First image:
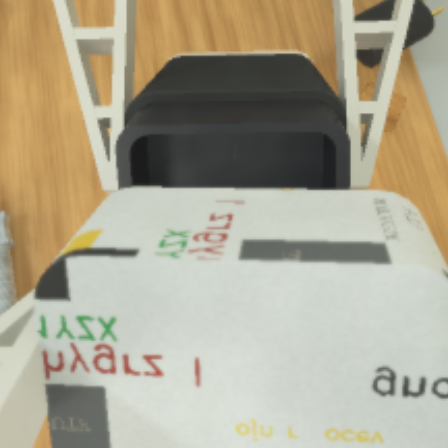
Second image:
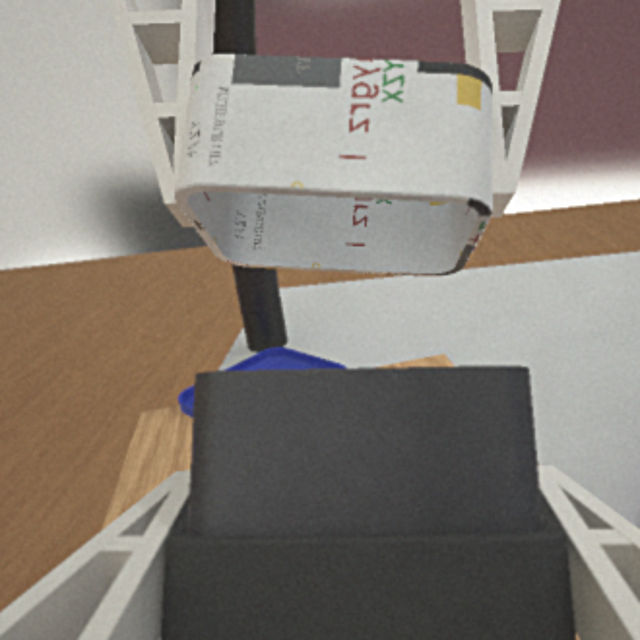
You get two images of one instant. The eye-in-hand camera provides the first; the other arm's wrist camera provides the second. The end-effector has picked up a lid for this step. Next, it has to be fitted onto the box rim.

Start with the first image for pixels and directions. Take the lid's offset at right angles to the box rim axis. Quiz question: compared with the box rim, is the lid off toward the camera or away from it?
Away from it

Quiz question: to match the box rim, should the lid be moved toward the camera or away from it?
Toward it

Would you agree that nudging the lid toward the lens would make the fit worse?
No

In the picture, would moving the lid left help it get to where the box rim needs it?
Yes

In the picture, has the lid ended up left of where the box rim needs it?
No

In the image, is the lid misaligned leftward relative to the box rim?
No

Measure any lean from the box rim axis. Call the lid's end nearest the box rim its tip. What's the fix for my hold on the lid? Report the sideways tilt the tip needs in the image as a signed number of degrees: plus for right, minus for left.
-5°
